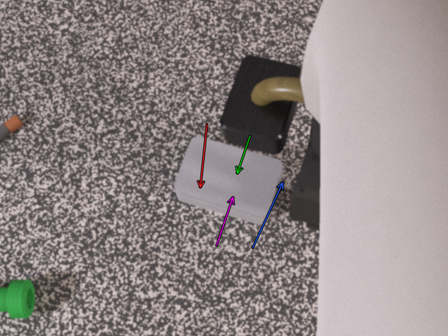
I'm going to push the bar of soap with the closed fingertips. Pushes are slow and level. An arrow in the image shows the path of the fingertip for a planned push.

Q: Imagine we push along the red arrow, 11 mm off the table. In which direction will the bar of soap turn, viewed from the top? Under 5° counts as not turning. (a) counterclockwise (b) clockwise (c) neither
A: a
